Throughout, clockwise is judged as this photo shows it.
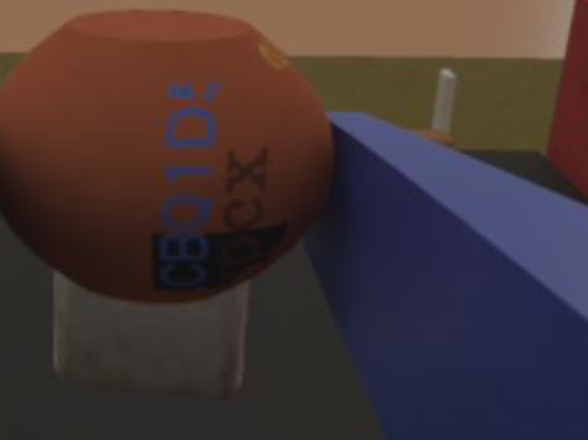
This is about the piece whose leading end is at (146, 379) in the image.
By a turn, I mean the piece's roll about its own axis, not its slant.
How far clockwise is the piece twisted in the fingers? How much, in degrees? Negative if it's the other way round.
+10.4

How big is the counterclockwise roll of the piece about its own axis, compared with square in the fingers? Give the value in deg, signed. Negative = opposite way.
-10.4
